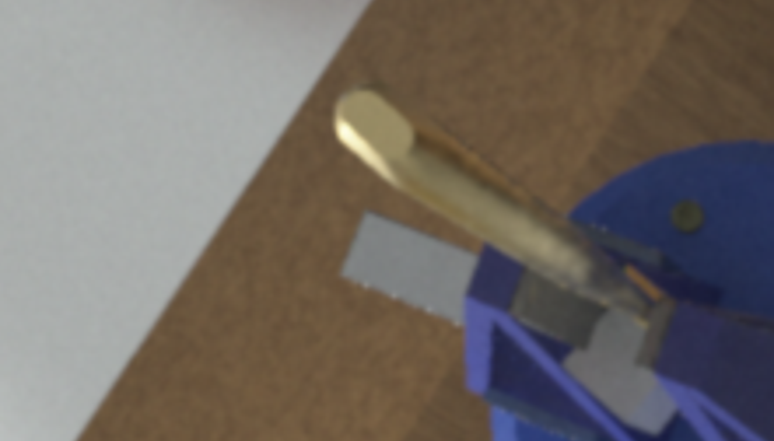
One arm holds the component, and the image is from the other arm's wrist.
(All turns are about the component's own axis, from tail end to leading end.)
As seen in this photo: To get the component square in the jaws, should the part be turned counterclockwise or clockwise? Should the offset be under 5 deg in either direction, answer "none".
counterclockwise
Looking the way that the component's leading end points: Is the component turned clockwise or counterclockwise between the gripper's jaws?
counterclockwise
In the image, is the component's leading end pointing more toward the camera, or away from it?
toward
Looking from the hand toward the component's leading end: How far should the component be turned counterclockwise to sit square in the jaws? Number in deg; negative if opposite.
-19
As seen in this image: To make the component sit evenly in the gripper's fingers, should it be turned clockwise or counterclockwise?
counterclockwise
